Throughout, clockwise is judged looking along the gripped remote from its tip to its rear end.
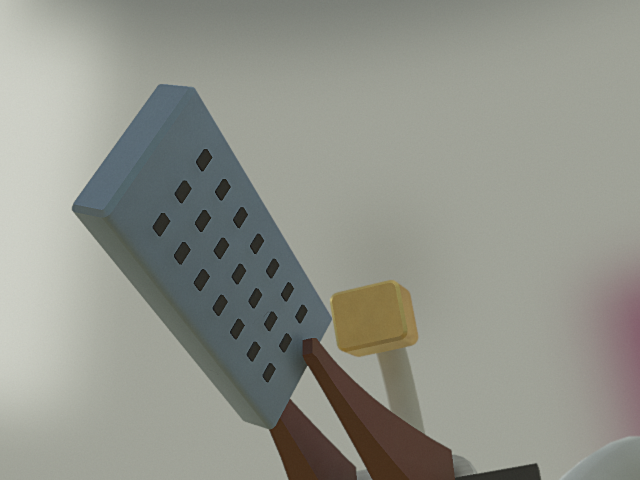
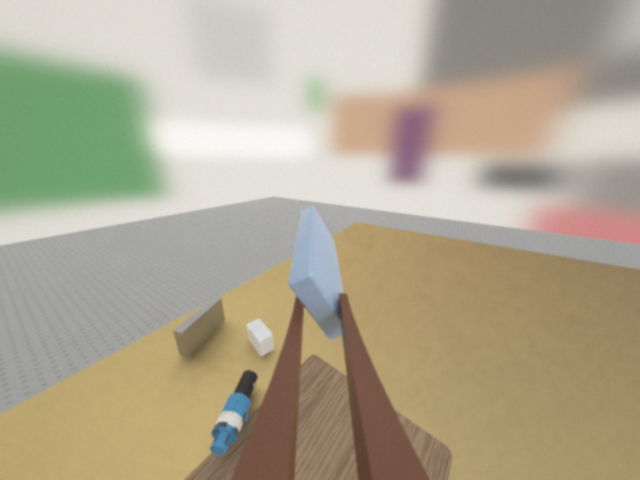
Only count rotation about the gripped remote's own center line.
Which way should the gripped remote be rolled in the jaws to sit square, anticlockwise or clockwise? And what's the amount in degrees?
Anticlockwise, 29°
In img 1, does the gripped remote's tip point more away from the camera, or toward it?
Toward
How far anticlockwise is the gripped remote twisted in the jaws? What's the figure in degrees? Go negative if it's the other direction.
-29
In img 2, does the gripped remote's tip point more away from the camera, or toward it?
Away
